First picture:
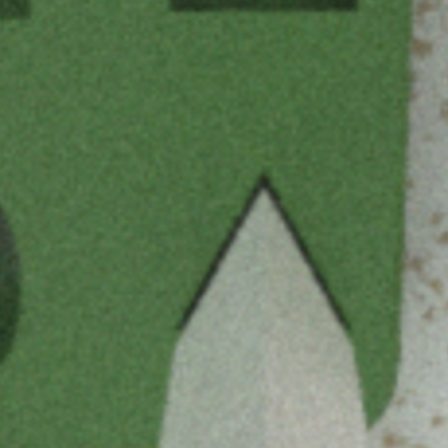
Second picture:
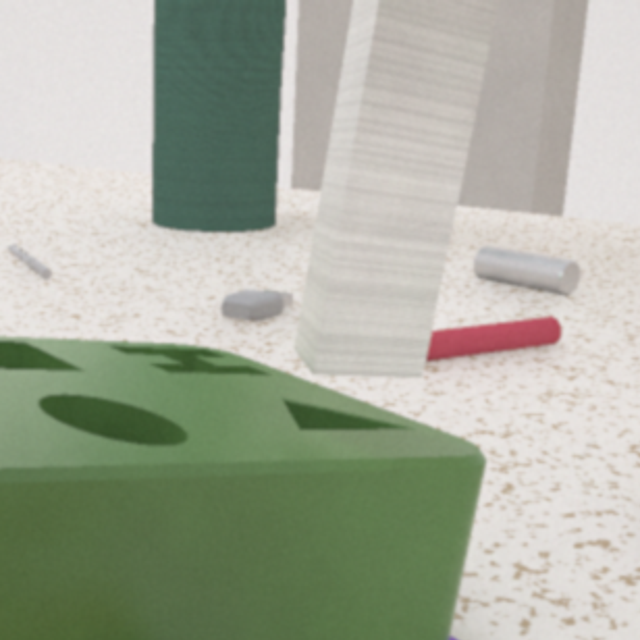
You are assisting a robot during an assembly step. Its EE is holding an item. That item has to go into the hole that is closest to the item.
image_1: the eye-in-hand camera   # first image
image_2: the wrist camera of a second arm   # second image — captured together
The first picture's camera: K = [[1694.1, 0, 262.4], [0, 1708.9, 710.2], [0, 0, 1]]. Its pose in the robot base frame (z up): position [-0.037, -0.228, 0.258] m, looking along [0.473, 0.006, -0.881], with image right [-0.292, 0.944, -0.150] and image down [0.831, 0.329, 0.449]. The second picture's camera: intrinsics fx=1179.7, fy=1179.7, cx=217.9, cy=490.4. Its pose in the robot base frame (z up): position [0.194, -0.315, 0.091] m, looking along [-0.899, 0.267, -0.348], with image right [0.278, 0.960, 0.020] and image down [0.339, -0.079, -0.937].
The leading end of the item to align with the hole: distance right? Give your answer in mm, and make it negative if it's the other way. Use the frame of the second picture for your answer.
0

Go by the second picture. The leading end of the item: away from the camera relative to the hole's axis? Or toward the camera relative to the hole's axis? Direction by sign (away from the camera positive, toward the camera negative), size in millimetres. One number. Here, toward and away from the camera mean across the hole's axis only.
0
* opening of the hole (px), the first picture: (263,278)
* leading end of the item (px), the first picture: (263,296)
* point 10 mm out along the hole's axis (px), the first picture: (263,297)
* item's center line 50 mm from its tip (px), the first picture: (264,419)
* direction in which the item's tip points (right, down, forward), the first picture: [0.00, -0.46, 0.89]
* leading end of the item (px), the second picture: (342,367)
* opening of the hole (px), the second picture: (332,418)
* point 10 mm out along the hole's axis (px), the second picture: (343,357)
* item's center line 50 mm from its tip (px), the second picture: (403,39)
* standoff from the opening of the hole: 9 mm
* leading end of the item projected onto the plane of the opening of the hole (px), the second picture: (333,418)
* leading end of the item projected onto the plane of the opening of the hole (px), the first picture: (263,280)
